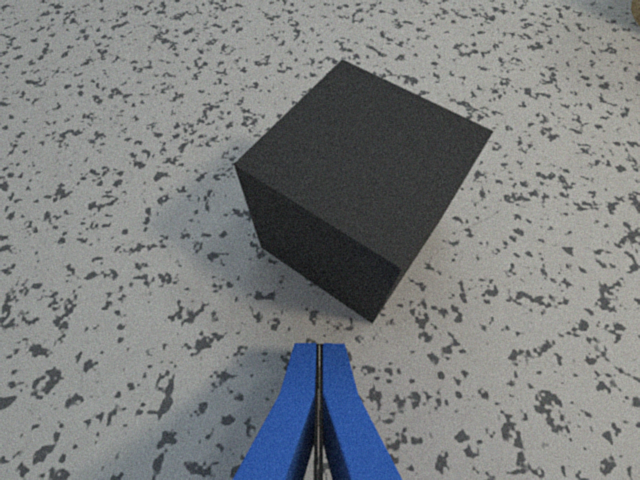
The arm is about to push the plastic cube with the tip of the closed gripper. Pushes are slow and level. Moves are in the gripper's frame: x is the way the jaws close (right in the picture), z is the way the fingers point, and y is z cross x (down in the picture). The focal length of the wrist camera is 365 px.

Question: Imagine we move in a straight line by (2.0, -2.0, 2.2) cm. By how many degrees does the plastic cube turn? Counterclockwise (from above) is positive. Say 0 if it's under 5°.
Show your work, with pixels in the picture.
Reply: The push goes from (319, 365) to (387, 265).
In the picture, it goes mostly up.
The center of mass is at (358, 198). Projected to the push's height, it's at (355, 215).
The push's line passes right of the center of mass.
Pushing up, right of the center of mass, turns it counterclockwise.
Answer: 26

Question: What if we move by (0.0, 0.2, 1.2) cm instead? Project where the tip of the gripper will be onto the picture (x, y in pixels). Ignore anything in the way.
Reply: (319, 343)

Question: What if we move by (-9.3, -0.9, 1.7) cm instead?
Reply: (14, 300)
